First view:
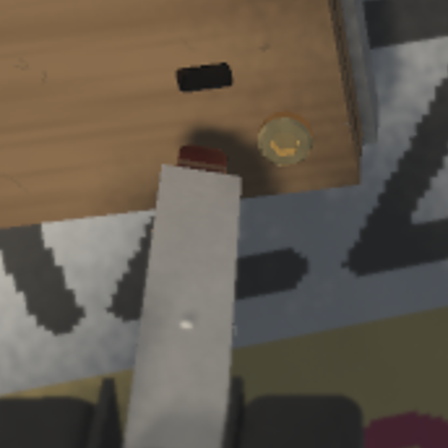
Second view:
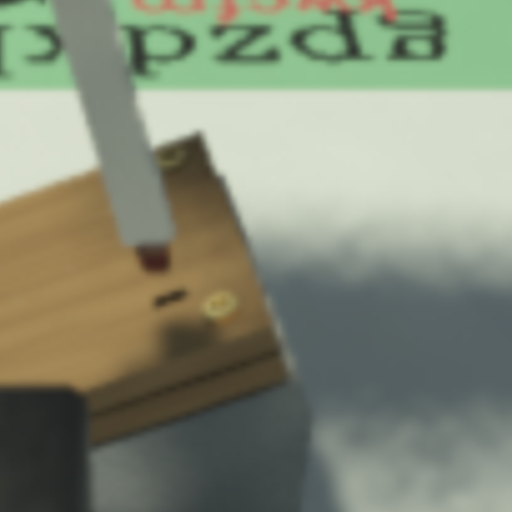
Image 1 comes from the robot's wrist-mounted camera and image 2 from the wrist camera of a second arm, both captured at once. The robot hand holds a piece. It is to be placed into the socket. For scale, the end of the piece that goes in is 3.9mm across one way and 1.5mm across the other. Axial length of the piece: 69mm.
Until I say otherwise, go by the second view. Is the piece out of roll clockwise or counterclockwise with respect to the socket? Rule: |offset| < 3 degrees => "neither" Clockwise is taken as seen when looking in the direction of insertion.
Clockwise
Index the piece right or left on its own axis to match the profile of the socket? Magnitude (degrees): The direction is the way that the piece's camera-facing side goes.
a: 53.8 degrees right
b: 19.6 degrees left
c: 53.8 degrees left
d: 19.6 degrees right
d
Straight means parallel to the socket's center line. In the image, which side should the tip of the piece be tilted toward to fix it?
Right
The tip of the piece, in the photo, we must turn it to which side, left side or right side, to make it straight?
right
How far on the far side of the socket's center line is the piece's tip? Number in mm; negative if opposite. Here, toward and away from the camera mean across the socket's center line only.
-3.0
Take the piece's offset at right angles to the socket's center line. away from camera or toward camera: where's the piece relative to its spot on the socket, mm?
toward camera, 3.0 mm
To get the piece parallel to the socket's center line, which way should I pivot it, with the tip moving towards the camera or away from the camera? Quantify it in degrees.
1.1 degrees away
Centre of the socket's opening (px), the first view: (204, 77)
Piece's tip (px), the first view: (202, 152)
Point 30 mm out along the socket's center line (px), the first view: (163, 274)
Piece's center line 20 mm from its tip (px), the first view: (190, 281)
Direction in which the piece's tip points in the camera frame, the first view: [-0.02, -0.62, 0.79]
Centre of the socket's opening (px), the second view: (169, 298)
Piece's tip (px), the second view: (158, 270)
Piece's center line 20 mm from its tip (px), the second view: (119, 136)
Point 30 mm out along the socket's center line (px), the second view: (100, 107)
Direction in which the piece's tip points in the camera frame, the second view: [0.25, 0.70, 0.67]
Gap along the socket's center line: 7.1 mm
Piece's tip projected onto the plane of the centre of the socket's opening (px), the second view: (173, 312)
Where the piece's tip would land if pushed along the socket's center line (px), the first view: (210, 110)
